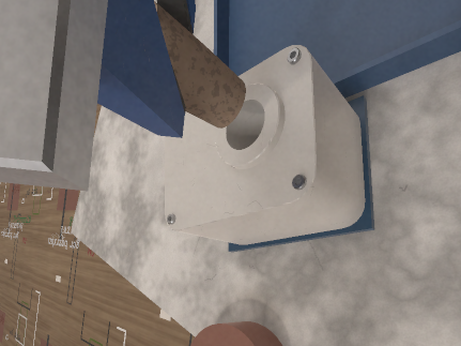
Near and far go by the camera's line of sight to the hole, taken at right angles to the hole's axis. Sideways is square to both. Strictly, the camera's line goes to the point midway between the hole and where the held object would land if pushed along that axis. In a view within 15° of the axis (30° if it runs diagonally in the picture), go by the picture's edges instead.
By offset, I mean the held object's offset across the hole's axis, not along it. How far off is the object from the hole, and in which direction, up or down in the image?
2 mm up

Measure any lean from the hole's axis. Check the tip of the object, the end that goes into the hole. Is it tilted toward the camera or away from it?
Toward the camera

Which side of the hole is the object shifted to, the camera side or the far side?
The camera side, 3 mm.
